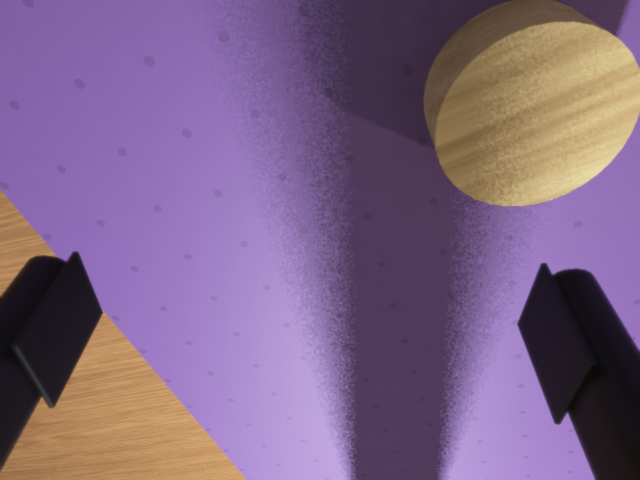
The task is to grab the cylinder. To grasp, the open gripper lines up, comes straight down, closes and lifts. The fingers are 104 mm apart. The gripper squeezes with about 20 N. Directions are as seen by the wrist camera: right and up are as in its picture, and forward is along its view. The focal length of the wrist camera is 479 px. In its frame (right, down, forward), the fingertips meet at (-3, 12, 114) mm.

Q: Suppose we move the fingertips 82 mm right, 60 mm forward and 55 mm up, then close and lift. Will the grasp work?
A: Yes

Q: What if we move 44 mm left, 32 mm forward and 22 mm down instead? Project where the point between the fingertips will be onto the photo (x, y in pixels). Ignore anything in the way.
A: (166, 351)

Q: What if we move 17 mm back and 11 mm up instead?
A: (305, 244)
